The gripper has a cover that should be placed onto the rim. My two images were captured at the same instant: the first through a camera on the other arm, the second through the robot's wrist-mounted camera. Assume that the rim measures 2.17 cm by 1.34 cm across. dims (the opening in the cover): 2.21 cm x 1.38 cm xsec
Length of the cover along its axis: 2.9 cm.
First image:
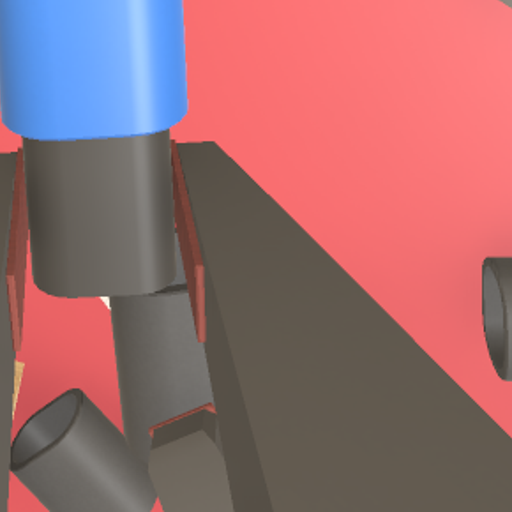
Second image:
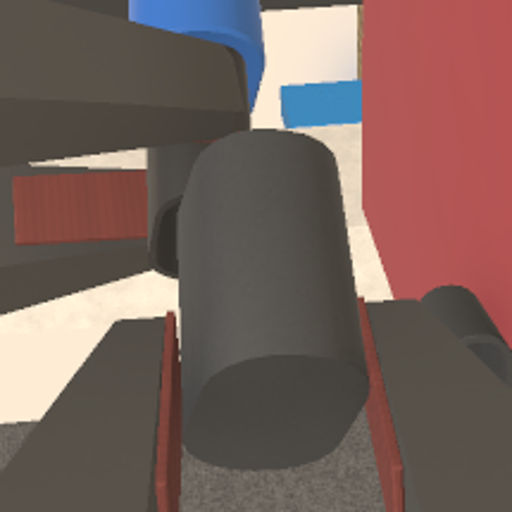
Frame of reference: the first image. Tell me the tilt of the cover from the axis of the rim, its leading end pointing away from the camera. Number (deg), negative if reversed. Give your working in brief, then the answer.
Leading end at (188, 255)
20 mm back along its center line: (199, 372)
If it were straight, that would be at (194, 372)
The difference has a component of 0.5 px nearer to the camera
At about 4.45 px/mm, that's 0.5 / 4.45 = 0.1 mm
Its tail end leans asin(0.1 / 20) = 0° that way
Answer: 0
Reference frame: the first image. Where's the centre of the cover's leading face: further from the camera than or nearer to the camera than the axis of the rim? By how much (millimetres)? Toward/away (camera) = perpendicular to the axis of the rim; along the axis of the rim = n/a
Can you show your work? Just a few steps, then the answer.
The first image: leading end at (188, 255), rim at (104, 269)
The second image: leading end at (255, 194), rim at (202, 238)
Let g be the gap along the axis, d the offset away from the first image's camera, and s the offset to the right in the first image
s ≈ 12.9 mm
In the first image it looks -1.3 mm out along the axis: 0.85 g - 0.53 d + 0.03 s = -1.3
In the second image it looks 6.8 mm across the axis (right is positive): 0.99 d + 0.11 s = 6.8
Solving: g = 1.4 mm, d = 5.4 mm
Answer: 5.4 mm further
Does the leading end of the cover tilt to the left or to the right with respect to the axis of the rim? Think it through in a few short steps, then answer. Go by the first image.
Leading end at (188, 255)
20 mm back along its center line: (199, 372)
If it were straight, that would be at (194, 372)
The difference has a component of 5.4 px to the right
At about 6.36 px/mm, that's 5.4 / 6.36 = 0.8 mm
Its tail end leans asin(0.8 / 20) = 2° that way, so its leading end points to the left
Answer: Left
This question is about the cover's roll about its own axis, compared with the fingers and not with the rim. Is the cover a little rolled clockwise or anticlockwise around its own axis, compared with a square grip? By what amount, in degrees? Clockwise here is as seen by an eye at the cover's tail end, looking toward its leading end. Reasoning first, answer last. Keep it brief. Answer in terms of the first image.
Across its leading end, its midline runs from (105, 266) to (270, 245)
Square in the fingers, that would run from (106, 253) to (273, 258)
So it's rolled about 16° clockwise
Answer: 16 degrees clockwise
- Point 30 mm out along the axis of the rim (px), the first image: (115, 447)
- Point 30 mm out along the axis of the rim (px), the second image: (211, 469)
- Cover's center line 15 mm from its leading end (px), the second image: (264, 302)
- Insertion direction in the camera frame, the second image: [-0.04, -0.71, 0.70]
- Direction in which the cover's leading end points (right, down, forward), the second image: [-0.03, -0.68, 0.73]
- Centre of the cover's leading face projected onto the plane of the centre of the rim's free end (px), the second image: (254, 183)
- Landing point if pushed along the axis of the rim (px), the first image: (187, 246)
